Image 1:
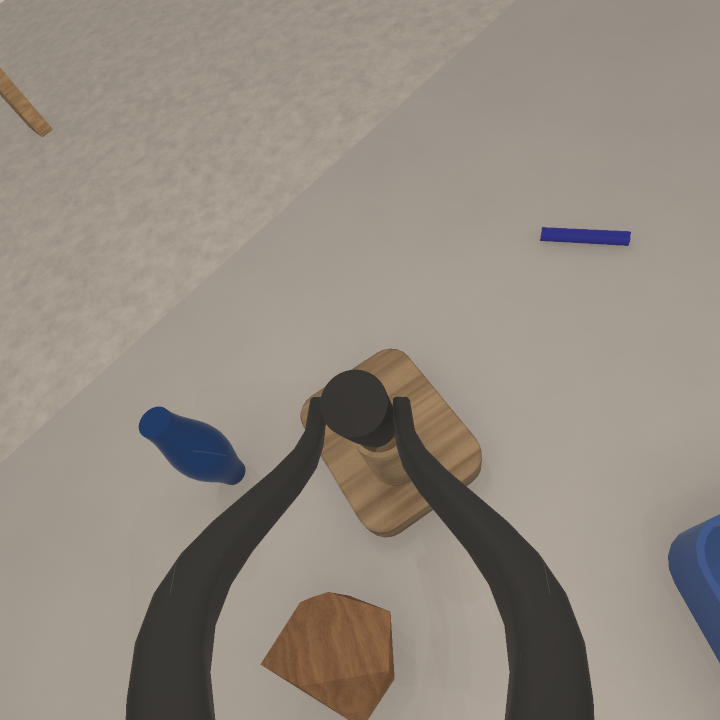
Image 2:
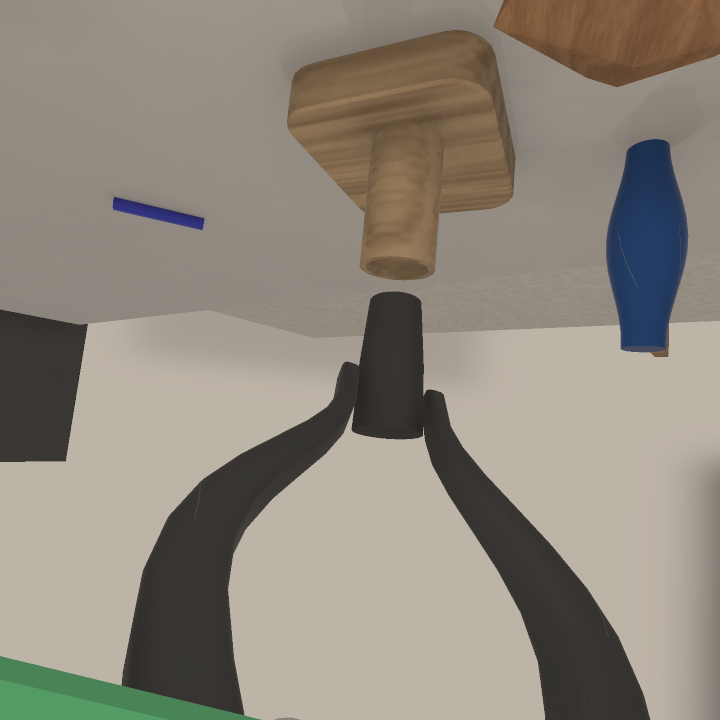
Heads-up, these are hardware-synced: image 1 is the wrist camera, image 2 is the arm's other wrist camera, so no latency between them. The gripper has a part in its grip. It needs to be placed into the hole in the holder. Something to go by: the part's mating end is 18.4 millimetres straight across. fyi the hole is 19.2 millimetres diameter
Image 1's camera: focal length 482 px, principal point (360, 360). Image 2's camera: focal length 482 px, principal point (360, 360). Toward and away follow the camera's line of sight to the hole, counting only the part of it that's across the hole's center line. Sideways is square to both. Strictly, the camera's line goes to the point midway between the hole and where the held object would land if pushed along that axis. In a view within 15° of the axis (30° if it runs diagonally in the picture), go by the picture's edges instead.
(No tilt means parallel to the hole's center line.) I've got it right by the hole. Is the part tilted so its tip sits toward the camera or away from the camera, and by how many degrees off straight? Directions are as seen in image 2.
Tip away from the camera, 12°
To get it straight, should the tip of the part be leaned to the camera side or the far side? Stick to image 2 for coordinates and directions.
Lean it 12° to the camera side.
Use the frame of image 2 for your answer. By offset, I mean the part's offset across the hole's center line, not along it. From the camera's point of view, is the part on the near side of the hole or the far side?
The near side.
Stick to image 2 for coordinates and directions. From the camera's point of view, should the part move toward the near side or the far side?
Toward the far side.
